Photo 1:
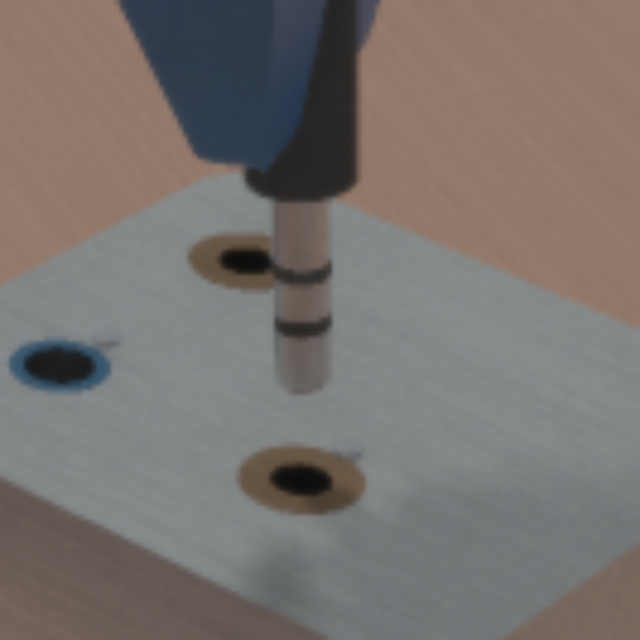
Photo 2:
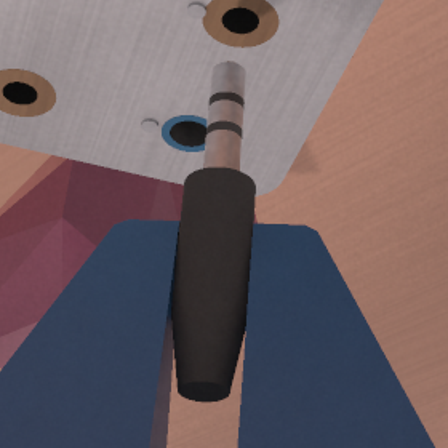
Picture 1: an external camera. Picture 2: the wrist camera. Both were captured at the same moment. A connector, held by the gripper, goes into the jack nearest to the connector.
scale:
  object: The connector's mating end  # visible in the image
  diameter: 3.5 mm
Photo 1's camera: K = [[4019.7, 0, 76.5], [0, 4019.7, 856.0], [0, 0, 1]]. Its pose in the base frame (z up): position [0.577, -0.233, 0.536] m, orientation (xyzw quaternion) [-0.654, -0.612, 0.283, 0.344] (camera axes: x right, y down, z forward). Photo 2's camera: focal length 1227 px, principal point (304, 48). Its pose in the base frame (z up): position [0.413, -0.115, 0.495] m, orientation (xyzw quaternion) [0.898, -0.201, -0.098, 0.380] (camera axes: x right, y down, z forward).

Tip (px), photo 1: (303, 385)
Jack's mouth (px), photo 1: (301, 480)
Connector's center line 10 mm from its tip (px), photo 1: (301, 238)
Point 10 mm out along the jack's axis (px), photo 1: (315, 340)
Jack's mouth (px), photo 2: (240, 20)
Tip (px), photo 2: (229, 68)
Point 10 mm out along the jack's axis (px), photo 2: (234, 91)
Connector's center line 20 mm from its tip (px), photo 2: (215, 242)
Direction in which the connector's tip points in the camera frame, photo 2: [0.03, -0.79, 0.62]
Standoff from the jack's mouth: 6.2 mm
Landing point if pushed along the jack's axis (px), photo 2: (233, 25)
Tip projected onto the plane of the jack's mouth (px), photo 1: (294, 471)

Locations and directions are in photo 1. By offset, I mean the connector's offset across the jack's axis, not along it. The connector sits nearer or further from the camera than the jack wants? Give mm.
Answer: Further, 0.9 mm.

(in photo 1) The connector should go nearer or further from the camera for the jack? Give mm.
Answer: Nearer, 0.9 mm.

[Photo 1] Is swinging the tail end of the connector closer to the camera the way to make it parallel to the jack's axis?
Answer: Yes

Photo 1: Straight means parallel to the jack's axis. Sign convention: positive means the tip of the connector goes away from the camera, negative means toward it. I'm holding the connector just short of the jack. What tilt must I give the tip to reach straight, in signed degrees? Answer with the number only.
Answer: 2

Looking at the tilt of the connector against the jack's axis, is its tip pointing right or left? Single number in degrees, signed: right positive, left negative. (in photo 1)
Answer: 5

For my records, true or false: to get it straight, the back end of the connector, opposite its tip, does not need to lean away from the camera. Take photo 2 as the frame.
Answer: True

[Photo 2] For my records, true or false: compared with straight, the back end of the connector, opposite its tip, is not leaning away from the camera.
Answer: False

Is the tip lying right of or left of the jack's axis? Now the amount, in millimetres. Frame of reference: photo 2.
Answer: 0.7 mm left

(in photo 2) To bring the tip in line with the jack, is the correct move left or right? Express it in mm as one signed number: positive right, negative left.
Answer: 0.7
